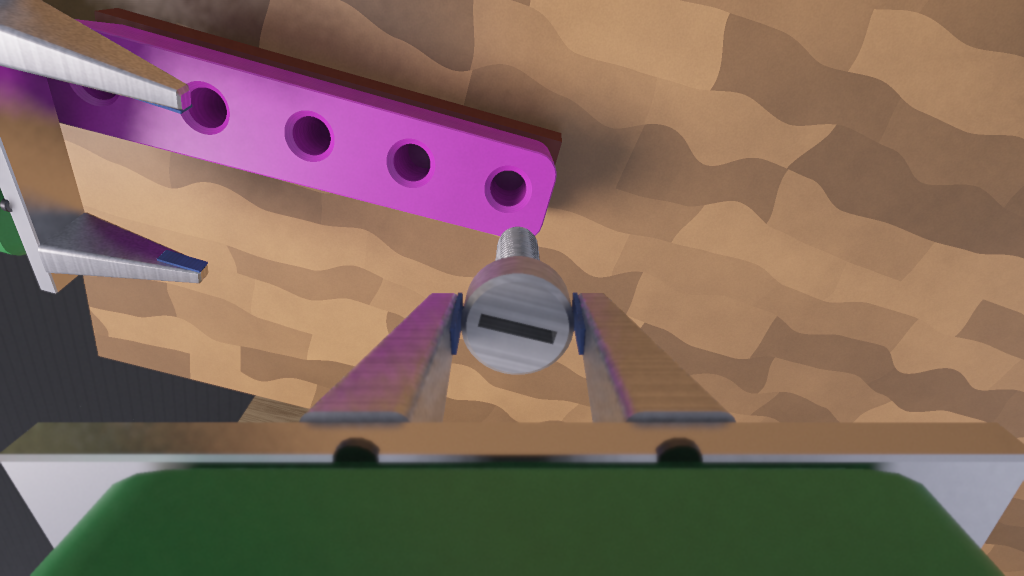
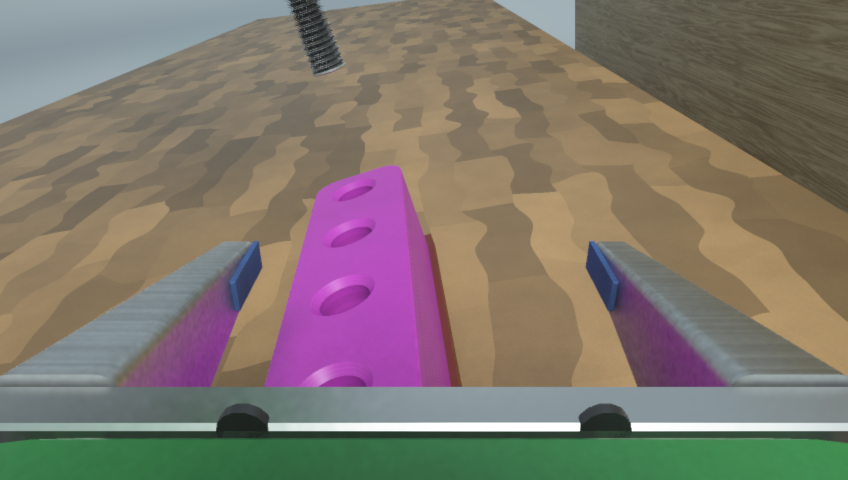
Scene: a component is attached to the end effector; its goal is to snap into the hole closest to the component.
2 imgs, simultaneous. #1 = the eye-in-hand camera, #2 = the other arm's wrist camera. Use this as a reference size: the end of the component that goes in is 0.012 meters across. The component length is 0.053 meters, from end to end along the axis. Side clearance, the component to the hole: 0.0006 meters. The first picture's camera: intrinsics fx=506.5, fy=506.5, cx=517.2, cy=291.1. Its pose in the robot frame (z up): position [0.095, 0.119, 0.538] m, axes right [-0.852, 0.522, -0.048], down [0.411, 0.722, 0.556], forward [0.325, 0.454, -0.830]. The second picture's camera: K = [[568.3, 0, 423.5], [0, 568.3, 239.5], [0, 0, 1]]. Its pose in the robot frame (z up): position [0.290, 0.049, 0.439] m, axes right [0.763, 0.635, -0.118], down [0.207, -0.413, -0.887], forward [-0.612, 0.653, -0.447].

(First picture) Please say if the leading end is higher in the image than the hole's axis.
no
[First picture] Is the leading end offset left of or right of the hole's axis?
right
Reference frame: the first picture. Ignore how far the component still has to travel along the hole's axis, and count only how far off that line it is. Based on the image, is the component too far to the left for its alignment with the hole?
No
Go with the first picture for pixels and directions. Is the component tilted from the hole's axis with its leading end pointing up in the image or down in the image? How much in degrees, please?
0°
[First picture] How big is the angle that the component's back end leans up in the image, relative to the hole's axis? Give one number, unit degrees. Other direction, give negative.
0
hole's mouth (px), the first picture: [508, 189]
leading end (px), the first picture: [517, 245]
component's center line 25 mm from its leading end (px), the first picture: [517, 277]
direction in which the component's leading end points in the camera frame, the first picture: [0.00, -0.40, 0.92]
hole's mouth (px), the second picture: [353, 189]
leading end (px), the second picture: [329, 70]
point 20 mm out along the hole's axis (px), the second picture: [333, 138]
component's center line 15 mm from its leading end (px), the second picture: [312, 25]
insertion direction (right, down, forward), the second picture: [0.30, 0.85, 0.44]
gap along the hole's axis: 41 mm
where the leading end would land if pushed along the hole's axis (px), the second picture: [370, 179]
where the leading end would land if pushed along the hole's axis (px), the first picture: [517, 210]
